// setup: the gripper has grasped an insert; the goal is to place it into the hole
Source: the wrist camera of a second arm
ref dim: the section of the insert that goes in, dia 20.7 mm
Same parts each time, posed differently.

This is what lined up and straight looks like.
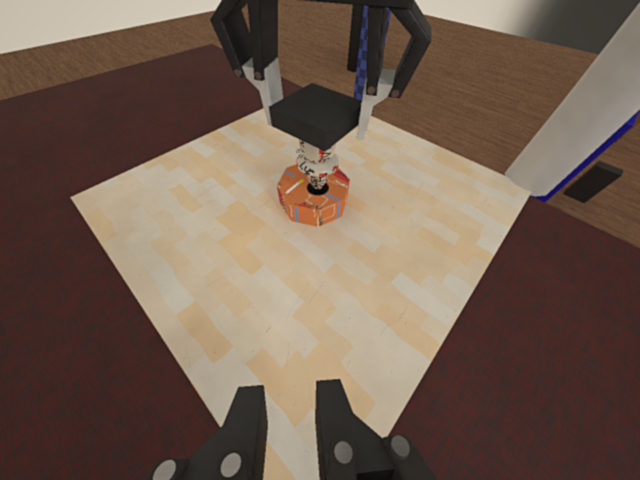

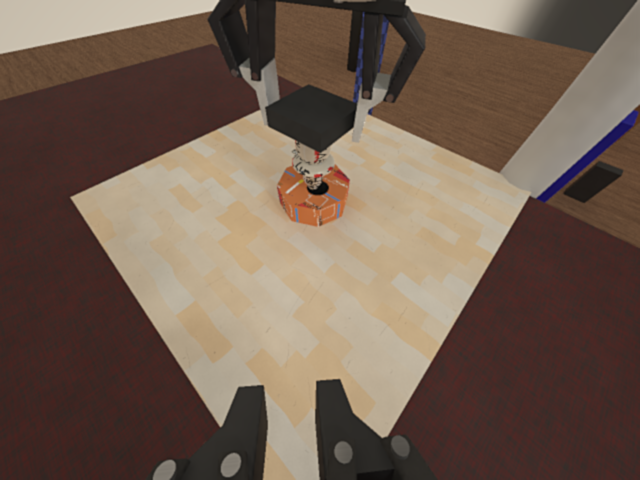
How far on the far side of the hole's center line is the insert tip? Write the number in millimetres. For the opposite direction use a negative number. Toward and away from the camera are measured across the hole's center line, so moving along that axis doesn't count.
+1.5
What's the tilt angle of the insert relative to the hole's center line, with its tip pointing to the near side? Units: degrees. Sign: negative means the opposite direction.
0

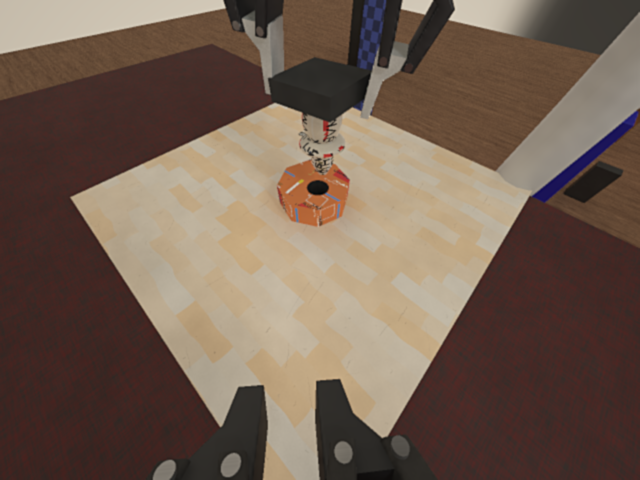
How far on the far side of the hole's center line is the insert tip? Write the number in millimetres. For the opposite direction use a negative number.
-1.1
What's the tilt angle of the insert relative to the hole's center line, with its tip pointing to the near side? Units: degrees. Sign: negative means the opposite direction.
+2

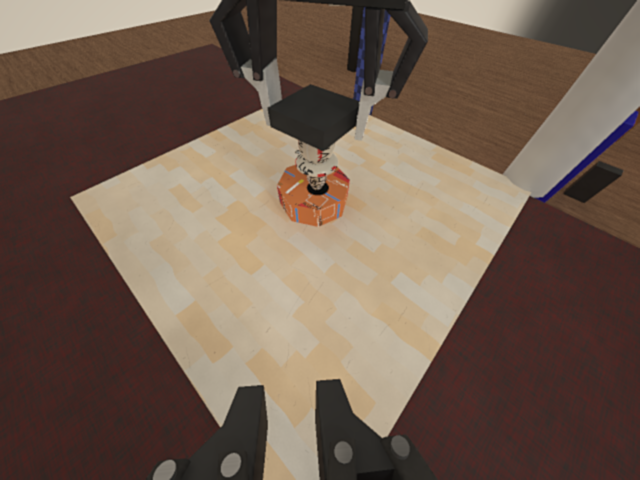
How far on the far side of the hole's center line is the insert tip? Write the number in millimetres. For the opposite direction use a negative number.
+0.3
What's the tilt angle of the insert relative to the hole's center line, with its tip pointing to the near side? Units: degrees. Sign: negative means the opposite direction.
+1

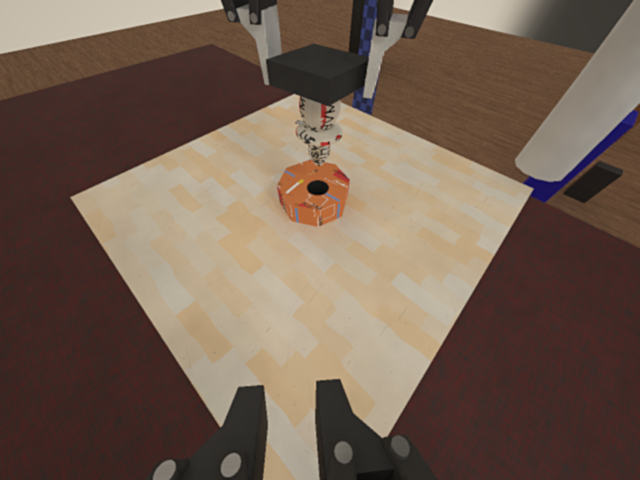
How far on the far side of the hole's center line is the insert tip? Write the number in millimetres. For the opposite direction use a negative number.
+3.4
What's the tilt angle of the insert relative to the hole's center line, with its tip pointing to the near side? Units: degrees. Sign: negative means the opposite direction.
+3

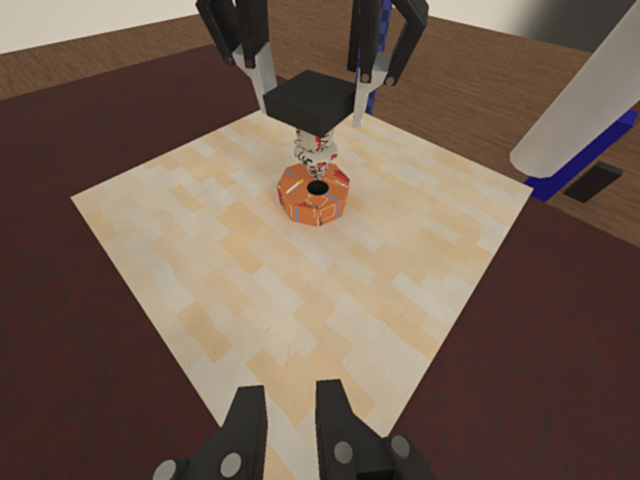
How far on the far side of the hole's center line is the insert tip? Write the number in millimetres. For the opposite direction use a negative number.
+4.3
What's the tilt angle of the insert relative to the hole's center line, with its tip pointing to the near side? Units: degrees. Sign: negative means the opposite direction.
-1

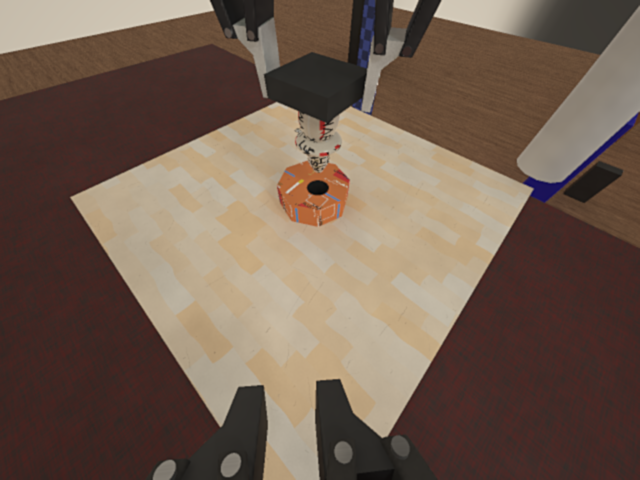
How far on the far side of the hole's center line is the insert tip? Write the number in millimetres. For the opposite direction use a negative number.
-0.3
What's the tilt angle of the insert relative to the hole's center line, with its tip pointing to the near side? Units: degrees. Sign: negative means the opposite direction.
0

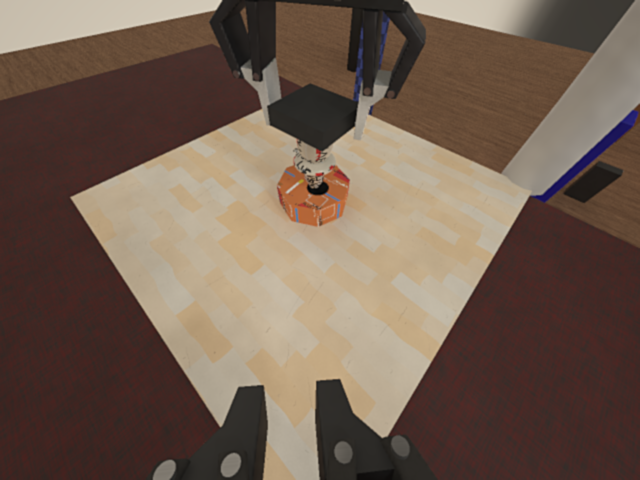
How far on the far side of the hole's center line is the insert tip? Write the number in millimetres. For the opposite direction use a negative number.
+3.2
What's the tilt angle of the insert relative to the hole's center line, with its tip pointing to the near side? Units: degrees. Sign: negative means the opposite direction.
0
